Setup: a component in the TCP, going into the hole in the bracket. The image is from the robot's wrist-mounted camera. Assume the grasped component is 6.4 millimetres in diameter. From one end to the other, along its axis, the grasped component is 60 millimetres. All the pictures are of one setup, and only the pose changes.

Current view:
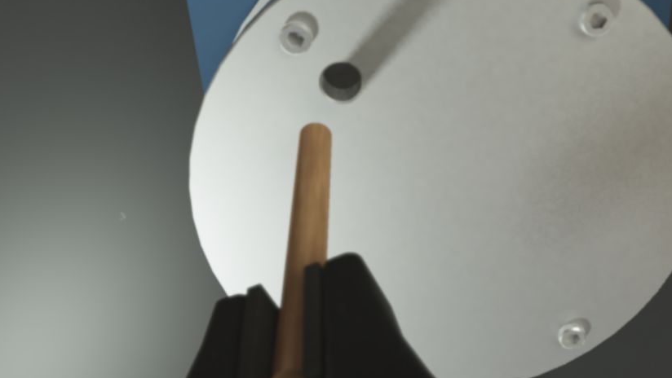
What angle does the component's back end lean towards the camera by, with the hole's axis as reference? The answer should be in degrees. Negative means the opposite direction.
-7
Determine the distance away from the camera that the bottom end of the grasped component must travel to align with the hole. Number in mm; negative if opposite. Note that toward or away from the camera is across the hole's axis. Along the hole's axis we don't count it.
-9.1
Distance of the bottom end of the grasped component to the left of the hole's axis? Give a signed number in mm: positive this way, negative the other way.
3.7
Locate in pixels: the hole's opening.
(341, 83)
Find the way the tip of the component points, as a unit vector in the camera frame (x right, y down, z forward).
[-0.03, -0.57, 0.82]

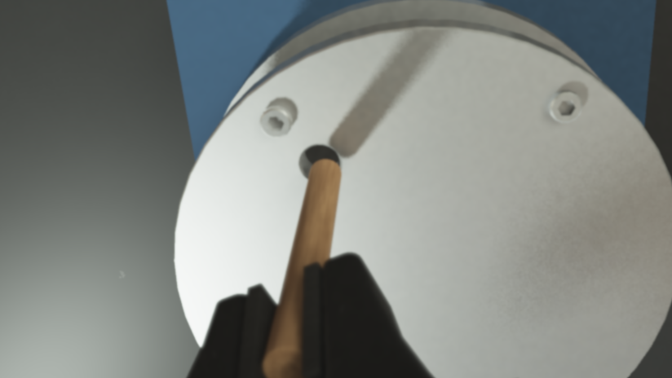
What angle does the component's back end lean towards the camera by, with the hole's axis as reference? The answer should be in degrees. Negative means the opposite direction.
0
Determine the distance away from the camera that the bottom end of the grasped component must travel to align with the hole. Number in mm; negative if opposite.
0.0
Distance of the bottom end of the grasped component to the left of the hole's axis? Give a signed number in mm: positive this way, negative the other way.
-1.5
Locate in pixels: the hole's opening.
(320, 163)
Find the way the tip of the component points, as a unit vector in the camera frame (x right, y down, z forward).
[0.01, -0.40, 0.92]

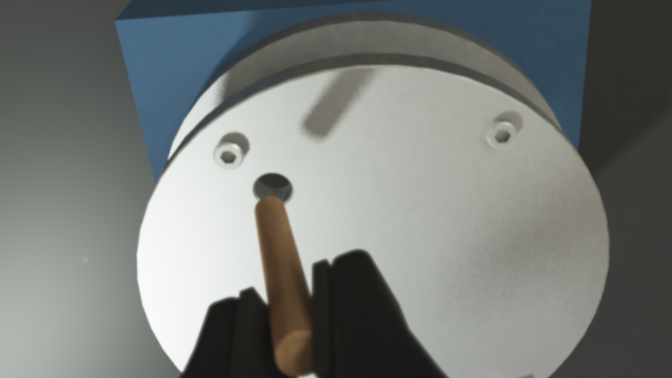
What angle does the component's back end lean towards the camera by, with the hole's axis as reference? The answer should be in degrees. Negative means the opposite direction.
16
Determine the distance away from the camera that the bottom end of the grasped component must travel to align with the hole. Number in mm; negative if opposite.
1.7
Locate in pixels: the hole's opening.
(273, 190)
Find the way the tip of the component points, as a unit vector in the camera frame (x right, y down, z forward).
[-0.21, -0.25, 0.95]

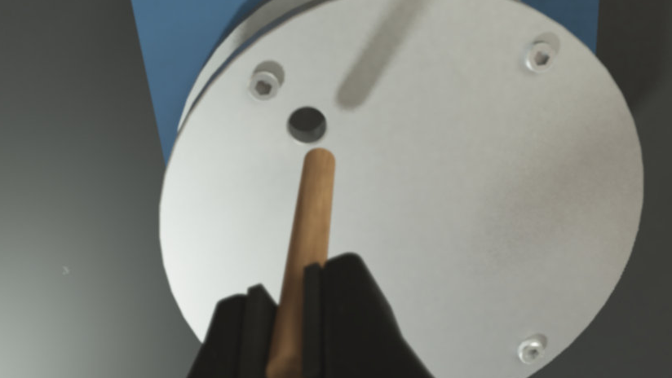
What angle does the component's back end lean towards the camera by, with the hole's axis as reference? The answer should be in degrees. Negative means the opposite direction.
-2
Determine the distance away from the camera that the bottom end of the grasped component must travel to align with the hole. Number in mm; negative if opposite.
-4.4
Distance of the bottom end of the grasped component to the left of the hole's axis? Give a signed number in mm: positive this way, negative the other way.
-1.1
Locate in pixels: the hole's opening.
(307, 126)
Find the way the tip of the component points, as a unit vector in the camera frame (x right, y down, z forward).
[-0.02, -0.46, 0.89]

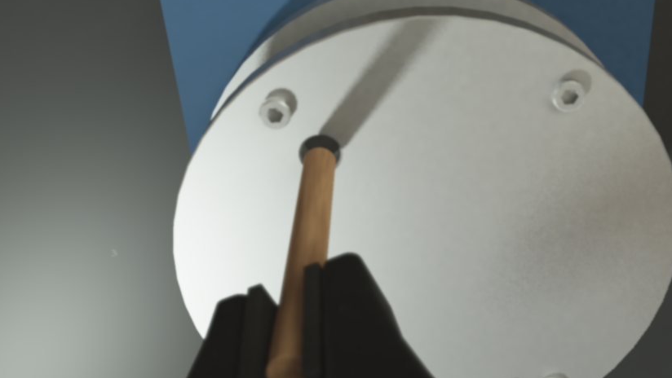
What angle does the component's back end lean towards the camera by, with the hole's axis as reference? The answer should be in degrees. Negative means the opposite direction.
0
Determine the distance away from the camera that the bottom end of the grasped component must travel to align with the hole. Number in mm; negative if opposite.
0.0
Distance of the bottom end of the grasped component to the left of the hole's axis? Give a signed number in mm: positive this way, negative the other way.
0.0
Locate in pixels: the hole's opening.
(320, 154)
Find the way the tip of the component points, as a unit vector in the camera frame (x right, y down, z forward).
[-0.02, -0.46, 0.89]

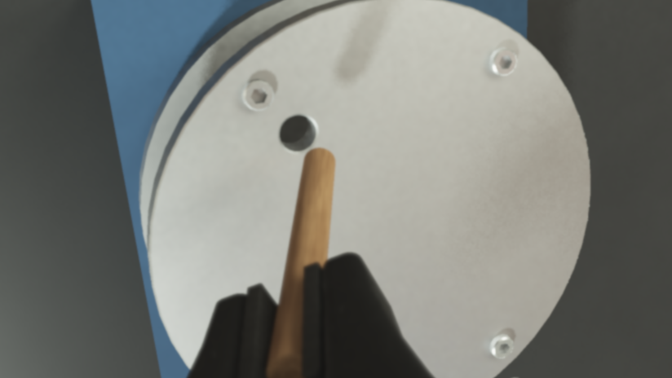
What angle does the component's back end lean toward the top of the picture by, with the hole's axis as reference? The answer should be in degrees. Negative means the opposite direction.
-8
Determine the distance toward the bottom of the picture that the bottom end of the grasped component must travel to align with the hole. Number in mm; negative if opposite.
-2.1
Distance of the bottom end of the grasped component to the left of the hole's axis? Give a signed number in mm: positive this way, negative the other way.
-0.5
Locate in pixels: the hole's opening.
(298, 134)
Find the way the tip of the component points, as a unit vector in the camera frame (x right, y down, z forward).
[-0.02, -0.46, 0.89]

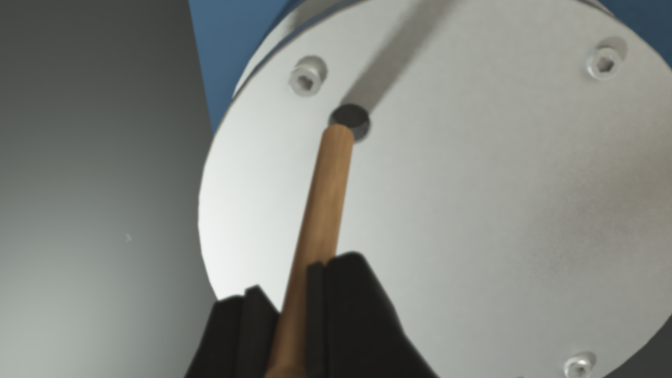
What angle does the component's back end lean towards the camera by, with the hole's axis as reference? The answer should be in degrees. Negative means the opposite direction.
-7
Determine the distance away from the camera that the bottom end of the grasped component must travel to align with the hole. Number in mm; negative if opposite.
-1.4
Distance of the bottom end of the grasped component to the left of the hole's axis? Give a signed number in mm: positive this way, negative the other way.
2.2
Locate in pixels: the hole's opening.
(350, 124)
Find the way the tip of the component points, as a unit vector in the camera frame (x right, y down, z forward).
[0.05, -0.55, 0.83]

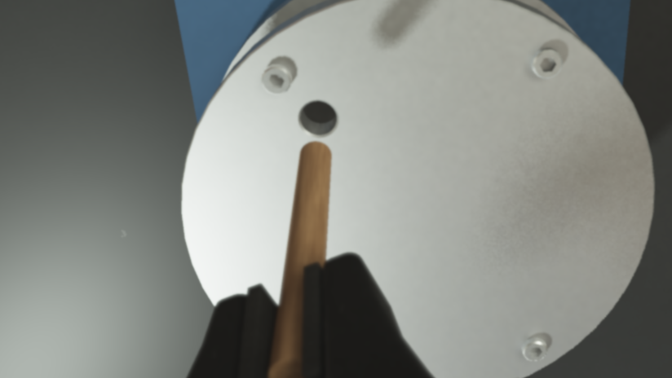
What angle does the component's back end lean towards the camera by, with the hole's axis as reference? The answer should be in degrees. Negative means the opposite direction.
-3
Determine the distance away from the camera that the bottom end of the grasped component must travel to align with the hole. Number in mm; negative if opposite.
-0.4
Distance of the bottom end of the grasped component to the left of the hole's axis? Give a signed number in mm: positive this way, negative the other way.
-0.7
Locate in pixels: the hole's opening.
(318, 119)
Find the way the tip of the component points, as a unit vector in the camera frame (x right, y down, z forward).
[-0.03, -0.49, 0.87]
